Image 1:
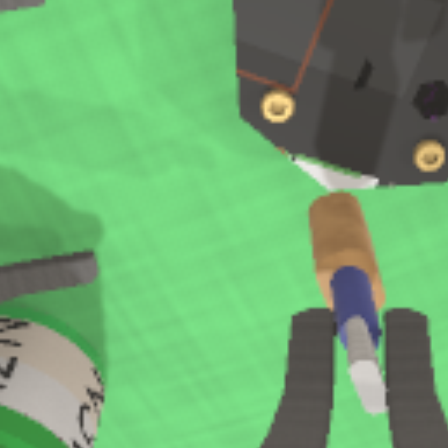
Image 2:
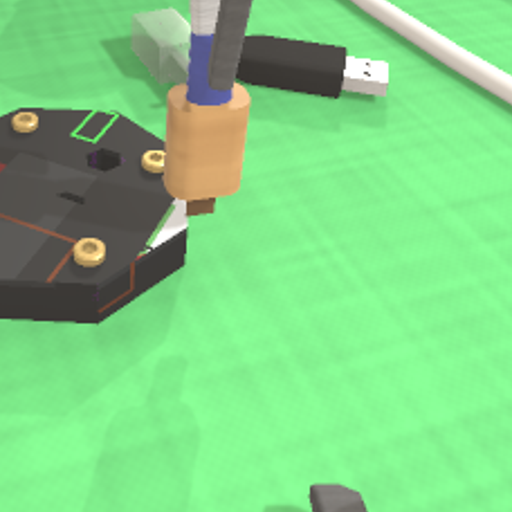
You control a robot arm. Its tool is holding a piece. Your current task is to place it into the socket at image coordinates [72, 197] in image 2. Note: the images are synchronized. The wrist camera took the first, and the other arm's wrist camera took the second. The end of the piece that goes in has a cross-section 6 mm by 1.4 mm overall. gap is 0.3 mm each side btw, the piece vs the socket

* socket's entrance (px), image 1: (364, 76)
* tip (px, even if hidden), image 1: (335, 205)
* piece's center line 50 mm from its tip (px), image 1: (367, 373)
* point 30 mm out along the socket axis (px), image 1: (385, 143)
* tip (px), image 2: (198, 212)
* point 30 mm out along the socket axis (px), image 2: (69, 76)
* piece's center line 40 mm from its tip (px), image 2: (214, 36)
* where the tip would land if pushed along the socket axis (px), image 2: (197, 222)
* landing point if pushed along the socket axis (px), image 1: (334, 198)
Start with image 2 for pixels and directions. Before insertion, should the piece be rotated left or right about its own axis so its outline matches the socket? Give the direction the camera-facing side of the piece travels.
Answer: left
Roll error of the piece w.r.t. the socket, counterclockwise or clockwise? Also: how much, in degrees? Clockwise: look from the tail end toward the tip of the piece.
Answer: counterclockwise, 38°
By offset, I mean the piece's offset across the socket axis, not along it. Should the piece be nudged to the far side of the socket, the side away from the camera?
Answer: Yes
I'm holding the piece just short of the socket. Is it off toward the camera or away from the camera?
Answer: It's off toward the camera.
